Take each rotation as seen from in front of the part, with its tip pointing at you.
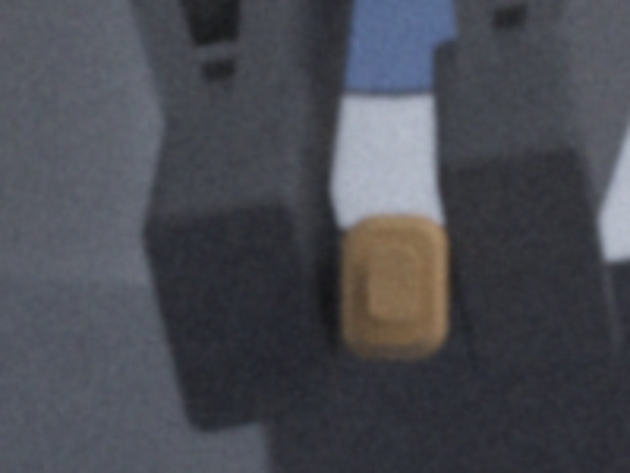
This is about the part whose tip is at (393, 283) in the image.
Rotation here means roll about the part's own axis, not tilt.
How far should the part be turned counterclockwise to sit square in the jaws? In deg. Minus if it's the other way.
9
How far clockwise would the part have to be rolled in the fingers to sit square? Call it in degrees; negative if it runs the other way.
-9
